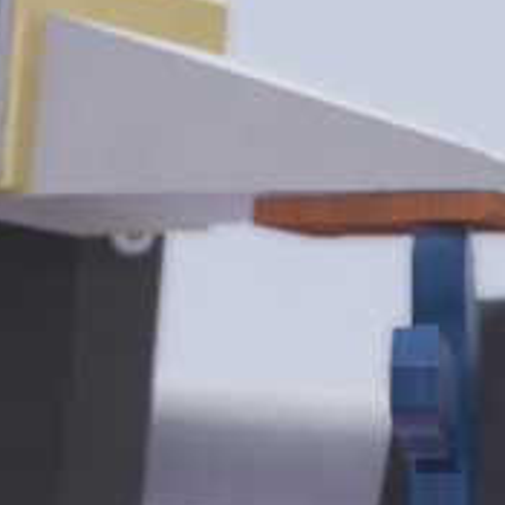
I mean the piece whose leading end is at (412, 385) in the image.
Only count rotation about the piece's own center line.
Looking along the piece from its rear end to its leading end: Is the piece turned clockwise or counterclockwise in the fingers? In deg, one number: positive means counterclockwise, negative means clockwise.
-6
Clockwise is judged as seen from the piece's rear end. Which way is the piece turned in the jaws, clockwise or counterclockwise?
Clockwise
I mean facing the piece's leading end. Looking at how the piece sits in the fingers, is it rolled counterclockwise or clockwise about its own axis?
Counterclockwise
